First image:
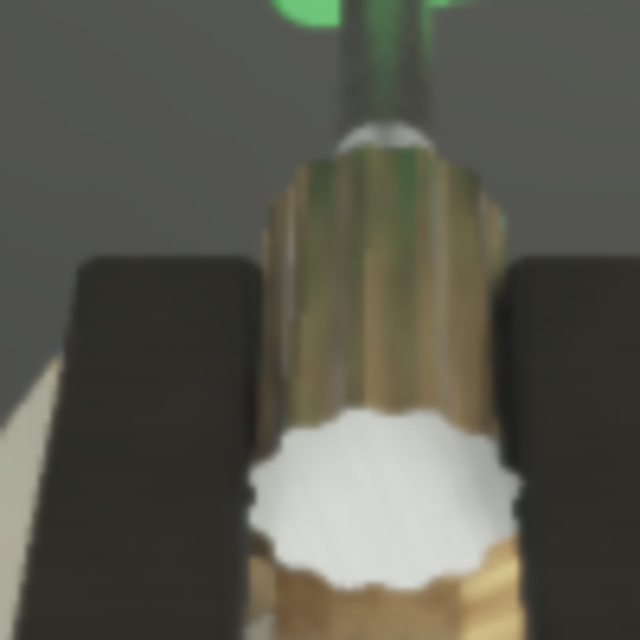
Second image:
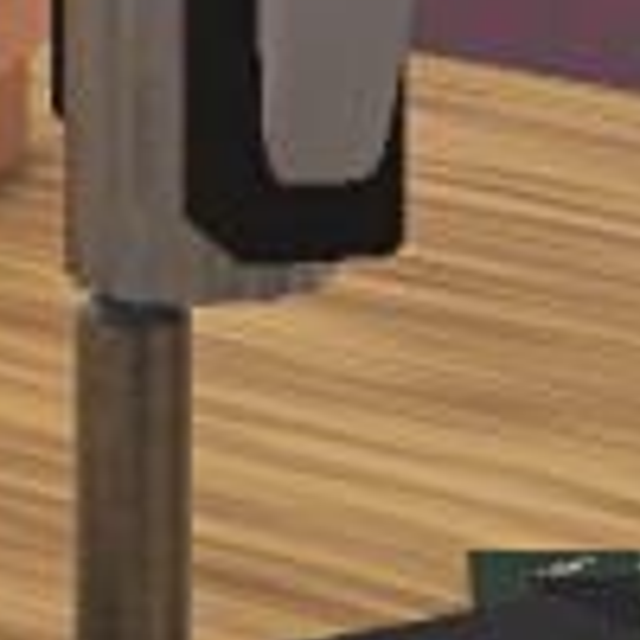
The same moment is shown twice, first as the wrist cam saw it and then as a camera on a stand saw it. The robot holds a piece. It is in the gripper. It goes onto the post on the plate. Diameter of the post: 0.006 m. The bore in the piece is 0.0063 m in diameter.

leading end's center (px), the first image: [384, 229]
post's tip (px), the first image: [385, 172]
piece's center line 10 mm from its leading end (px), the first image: [384, 372]
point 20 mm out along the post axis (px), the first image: [385, 476]
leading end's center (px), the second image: [200, 272]
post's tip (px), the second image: [133, 296]
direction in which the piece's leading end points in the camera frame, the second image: [0.00, 0.97, 0.24]
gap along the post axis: 1 mm
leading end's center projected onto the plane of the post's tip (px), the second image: [199, 292]
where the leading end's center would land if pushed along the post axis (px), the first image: [384, 215]
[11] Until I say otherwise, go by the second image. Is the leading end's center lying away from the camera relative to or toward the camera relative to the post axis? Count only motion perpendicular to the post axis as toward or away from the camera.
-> away
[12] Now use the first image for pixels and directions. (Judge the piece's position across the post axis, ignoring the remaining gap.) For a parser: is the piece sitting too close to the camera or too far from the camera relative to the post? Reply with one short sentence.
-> It is too far from the camera.
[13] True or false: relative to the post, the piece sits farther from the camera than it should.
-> True
